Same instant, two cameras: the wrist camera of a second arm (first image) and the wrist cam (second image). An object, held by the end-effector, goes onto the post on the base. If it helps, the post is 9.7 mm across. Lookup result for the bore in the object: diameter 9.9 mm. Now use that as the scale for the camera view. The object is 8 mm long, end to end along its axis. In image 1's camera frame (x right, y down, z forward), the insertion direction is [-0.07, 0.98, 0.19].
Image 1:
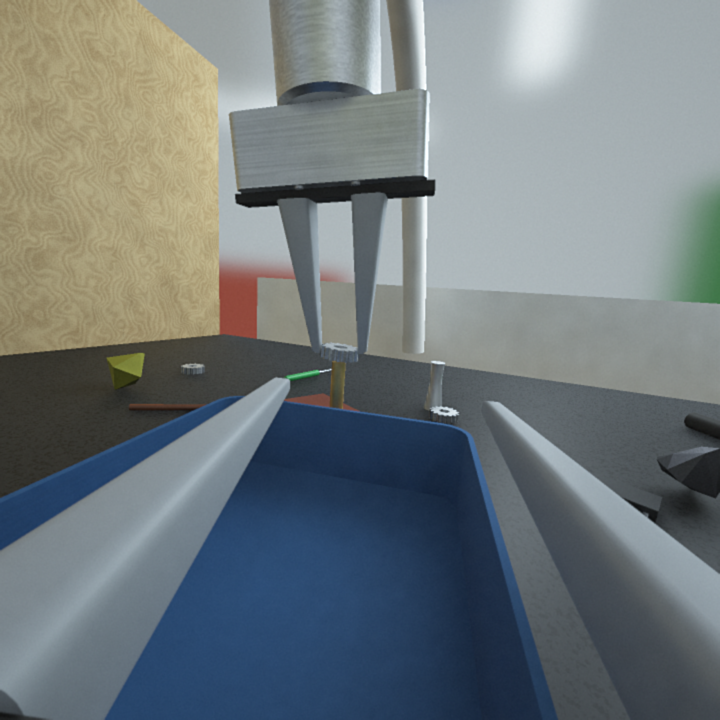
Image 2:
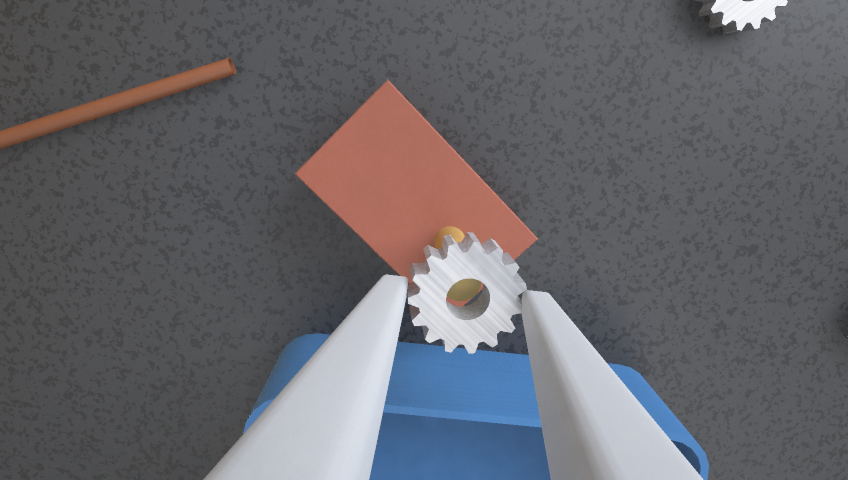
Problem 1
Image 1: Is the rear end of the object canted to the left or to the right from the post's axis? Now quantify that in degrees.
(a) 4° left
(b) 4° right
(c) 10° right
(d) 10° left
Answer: b
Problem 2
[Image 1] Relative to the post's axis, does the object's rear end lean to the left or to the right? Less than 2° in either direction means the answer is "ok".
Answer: right
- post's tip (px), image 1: [338, 361]
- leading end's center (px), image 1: [339, 357]
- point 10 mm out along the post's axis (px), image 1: [339, 347]
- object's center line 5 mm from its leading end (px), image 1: [340, 350]
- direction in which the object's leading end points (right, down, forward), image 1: [-0.15, 0.96, 0.22]
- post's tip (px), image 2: [461, 282]
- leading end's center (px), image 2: [462, 286]
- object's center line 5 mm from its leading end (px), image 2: [465, 294]
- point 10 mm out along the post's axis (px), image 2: [465, 296]
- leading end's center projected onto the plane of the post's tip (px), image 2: [461, 282]
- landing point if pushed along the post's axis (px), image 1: [338, 361]
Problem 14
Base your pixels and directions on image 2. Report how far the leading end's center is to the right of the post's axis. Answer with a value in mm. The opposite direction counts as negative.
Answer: 0
